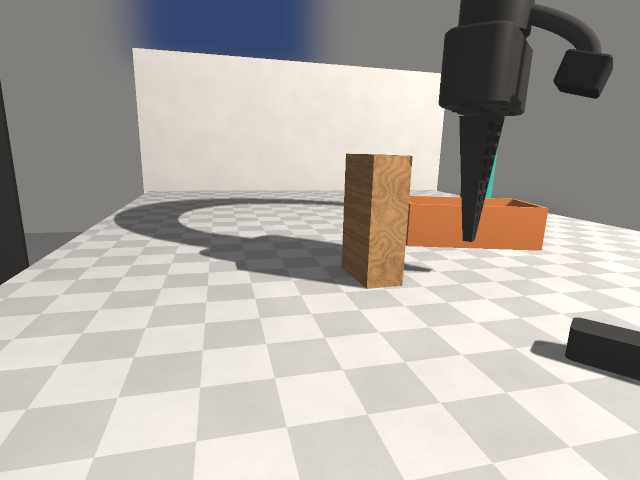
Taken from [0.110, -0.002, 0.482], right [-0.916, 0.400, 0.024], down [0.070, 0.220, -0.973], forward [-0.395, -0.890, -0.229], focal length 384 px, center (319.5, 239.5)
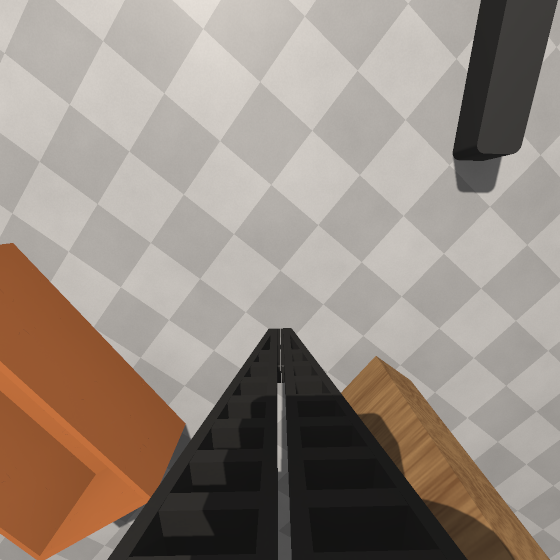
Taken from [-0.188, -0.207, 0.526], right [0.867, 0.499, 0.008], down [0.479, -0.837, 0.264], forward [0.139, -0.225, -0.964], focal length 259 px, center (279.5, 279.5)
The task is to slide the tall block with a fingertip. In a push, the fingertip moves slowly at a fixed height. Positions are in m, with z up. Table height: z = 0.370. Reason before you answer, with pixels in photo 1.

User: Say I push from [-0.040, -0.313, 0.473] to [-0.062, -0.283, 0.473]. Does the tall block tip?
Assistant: Center of mass: [373, 217]
Path: [334, 160] to [373, 162]
The push is 0.103 m up, and the edge of the base is 0.019 m past the center of mass.
Tipping takes table friction over about 0.2, and most tables have more.
Answer: Yes.
